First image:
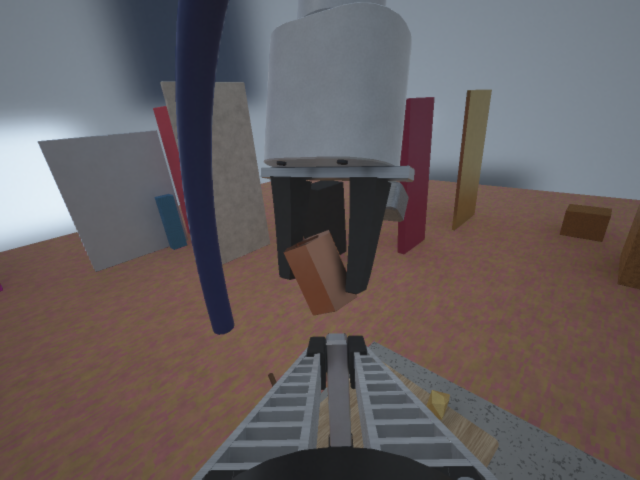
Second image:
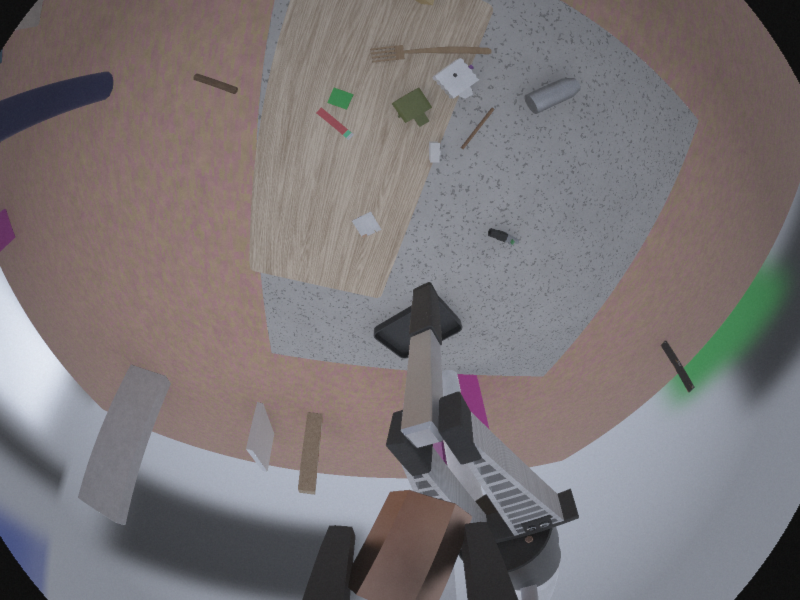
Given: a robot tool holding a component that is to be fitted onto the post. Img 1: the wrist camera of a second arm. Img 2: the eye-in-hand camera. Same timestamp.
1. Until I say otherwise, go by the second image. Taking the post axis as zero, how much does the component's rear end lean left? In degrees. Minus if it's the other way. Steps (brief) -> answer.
Leading end at (430, 504)
30 mm back along its center line: (395, 582)
If it were straight, that would be at (426, 588)
The difference has a component of 31.9 px left
At about 3.45 px/mm, that's 31.9 / 3.45 = 9.2 mm
Its rear end leans asin(9.2 / 30) = 18° that way, so its leading end points right
=> 18
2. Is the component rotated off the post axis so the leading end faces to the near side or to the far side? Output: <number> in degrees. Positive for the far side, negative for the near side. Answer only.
-12
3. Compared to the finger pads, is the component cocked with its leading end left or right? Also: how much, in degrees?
23° right
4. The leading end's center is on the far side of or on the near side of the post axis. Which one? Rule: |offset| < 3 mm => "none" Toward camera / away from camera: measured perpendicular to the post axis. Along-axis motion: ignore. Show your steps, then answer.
The second image: leading end at (430, 504), post at (422, 438)
The first image: leading end at (334, 301), post at (336, 336)
Let g be the gap along the axis, d the offset away from the second image's camera, and s the offset to the right in the second image
s ≈ 3.6 mm
In the second image it looks 23.7 mm out along the axis: 0.8 g + 0.6 d - 0.01 s = 23.7
In the first image it looks 18.2 mm out along the axis: 0.91 g - 0.37 d - 0.18 s = 18.2
Solving: g = 23.9 mm, d = 7.7 mm
=> Far side
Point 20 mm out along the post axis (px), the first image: (335, 303)
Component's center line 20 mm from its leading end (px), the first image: (319, 269)
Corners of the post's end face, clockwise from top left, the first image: (327, 333), (345, 332), (345, 340), (327, 341)
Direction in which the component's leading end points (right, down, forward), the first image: [0.40, 0.91, 0.13]
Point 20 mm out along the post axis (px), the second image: (420, 485)
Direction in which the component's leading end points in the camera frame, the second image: [0.40, -0.56, 0.72]
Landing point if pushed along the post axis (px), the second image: (432, 450)
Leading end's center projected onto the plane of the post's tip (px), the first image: (336, 343)
